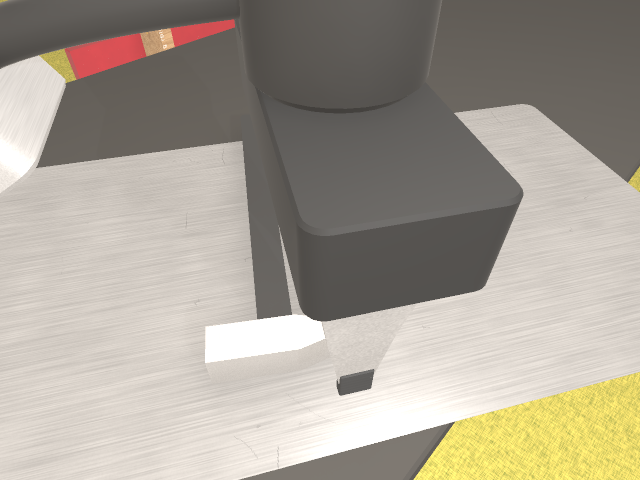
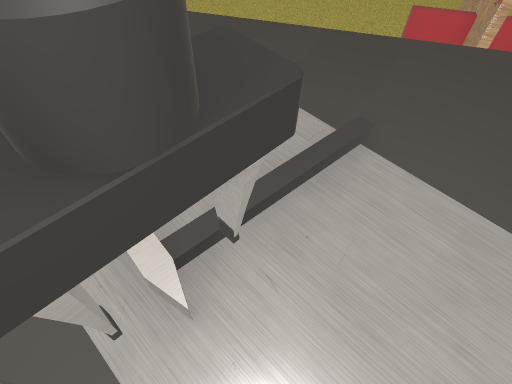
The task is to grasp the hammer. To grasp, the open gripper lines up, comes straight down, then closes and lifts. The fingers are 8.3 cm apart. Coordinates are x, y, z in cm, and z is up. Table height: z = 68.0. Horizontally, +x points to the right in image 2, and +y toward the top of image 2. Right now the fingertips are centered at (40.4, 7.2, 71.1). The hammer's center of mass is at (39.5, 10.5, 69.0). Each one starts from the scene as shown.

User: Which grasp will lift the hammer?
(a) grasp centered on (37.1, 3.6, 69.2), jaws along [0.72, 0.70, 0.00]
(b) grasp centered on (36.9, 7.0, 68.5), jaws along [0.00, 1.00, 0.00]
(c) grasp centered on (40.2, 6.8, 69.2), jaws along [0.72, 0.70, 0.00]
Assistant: (c)

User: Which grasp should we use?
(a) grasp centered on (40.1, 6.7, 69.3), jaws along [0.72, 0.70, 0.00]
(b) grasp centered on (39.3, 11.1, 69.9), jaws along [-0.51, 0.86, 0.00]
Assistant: (a)

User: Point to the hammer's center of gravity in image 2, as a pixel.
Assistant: (175, 245)

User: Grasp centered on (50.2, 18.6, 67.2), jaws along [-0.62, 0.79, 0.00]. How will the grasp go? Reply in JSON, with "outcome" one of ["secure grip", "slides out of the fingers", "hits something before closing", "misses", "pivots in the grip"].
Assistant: {"outcome": "hits something before closing"}

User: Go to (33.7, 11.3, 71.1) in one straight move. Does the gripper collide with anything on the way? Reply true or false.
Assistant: false

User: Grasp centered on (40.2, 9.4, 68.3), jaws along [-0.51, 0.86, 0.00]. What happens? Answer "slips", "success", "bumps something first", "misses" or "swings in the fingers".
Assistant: success

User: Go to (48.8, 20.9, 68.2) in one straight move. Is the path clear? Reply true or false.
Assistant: false

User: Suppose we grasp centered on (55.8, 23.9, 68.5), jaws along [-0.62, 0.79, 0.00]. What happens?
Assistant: It swings in the fingers, since they grip too far from its center of mass.

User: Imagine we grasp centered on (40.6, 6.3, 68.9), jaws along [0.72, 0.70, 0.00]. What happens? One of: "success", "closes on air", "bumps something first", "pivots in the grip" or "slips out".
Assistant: success

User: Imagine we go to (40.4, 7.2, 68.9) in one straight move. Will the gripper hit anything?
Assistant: No.

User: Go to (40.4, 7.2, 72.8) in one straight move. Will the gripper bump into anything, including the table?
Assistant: No

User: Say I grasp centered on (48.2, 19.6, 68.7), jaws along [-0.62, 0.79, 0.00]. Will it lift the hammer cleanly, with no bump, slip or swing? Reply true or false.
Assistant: false
